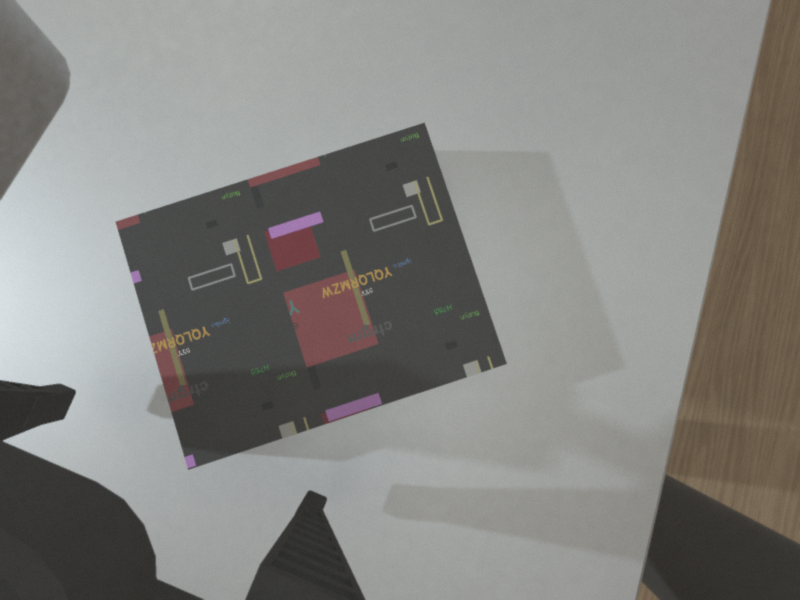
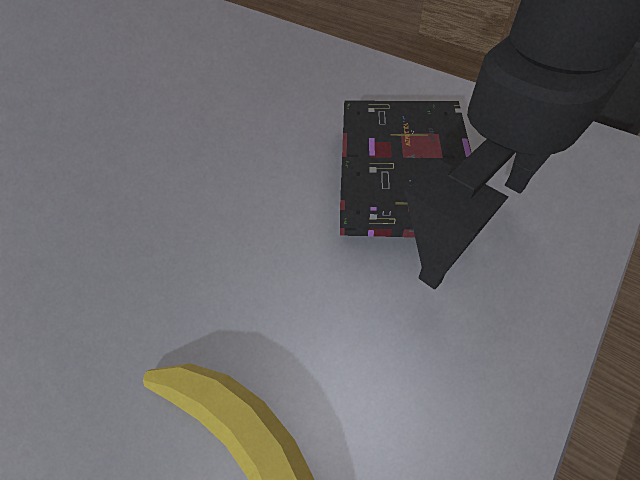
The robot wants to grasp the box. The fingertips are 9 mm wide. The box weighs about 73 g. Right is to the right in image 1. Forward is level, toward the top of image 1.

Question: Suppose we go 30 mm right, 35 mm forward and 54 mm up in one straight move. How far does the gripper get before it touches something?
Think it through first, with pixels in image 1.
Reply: Path of the gripper's tip: (185, 454) to (218, 367)
Height above the table: 16 mm to 70 mm
Nothing is in the way.
Answer: All the way
